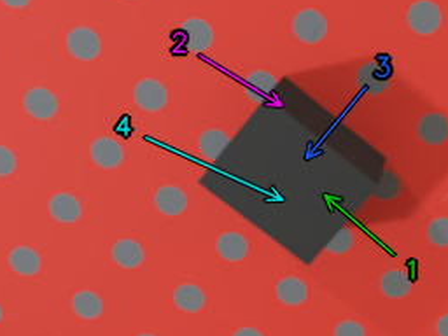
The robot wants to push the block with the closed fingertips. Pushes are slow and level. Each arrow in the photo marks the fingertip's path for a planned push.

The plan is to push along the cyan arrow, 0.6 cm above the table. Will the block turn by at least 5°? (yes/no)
yes
